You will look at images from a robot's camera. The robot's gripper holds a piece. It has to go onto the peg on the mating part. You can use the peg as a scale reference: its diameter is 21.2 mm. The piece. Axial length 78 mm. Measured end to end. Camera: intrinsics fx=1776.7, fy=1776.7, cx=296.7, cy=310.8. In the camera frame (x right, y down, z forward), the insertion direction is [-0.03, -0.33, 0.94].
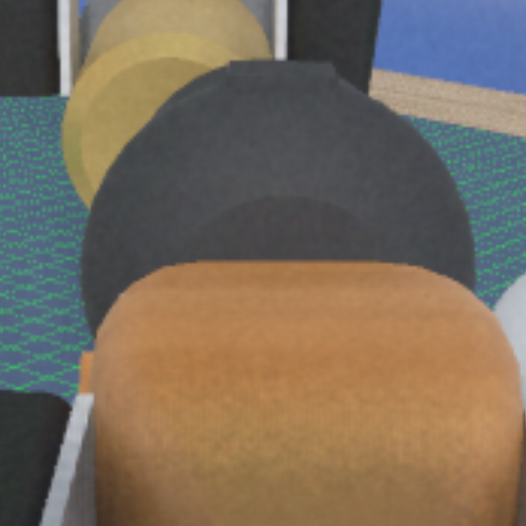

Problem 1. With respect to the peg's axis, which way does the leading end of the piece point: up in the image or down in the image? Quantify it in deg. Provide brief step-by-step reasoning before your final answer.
Leading end at (268, 199)
50 mm back along its center line: (298, 412)
If it were straight, that would be at (282, 410)
The difference has a component of 2.7 px down in the image
At about 14.63 px/mm, that's 2.7 / 14.63 = 0.2 mm
Its back end leans asin(0.2 / 50) = 0° that way
Answer: 0 degrees
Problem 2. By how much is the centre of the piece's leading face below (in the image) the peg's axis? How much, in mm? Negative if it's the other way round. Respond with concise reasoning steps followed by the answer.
Leading end at (268, 199), peg at (170, 146)
Gap along the axis ≈ 12.1 mm
Pushed straight on, it lands at (265, 165)
Its miss has a component of 20.1 px down in the image
Scale that way ≈ 10.14 px/mm
Offset = 20.1 / 10.14 = 2.0 mm
Answer: +2.0
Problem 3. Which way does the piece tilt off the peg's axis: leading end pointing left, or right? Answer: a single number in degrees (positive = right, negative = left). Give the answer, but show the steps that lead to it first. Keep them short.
Leading end at (268, 199)
50 mm back along its center line: (298, 412)
If it were straight, that would be at (282, 410)
The difference has a component of 16.5 px right
At about 15.79 px/mm, that's 16.5 / 15.79 = 1.0 mm
Its back end leans asin(1.0 / 50) = 1° that way, so its leading end points left
Answer: -1
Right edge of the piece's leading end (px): (409, 196)
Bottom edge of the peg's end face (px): (172, 231)
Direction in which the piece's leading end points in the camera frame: [-0.05, -0.33, 0.94]
